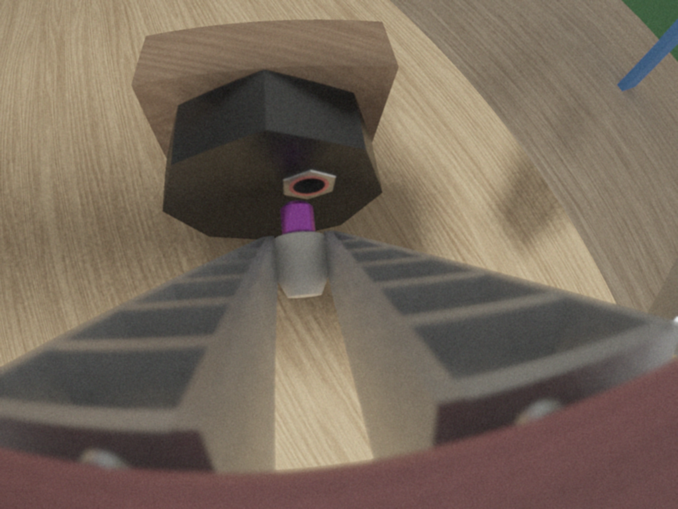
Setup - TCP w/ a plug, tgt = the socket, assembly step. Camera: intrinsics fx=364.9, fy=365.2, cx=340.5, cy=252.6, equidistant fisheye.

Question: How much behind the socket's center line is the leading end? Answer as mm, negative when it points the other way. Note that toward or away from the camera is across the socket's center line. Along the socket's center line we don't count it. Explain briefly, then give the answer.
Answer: Leading end at [296, 204], socket at [309, 186]
Gap along the axis ≈ 7.2 mm
Pushed straight in, it lands at [294, 188]
Its miss has a component of 0.7 px away from the viewer
Scale that way ≈ 1.17 px/mm
Offset = 0.7 / 1.17 = 0.6 mm
Final answer: 0.6

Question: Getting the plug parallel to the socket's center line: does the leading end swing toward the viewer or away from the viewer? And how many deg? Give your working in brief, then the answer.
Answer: If it were straight, the plug would be seen about 64° from end-on
It's seen about 71° from end-on
Its rear end leans 71 - 64 = 7° away from the viewer, so its leading end points toward the viewer
Final answer: Away, 7 degrees
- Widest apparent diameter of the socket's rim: 33 px
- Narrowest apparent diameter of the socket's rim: 16 px
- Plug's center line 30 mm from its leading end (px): [303, 279]
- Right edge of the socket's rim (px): [325, 184]
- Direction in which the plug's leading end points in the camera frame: [-0.11, -0.98, 0.18]
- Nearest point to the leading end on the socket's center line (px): [310, 202]
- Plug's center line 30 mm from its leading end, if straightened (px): [304, 277]
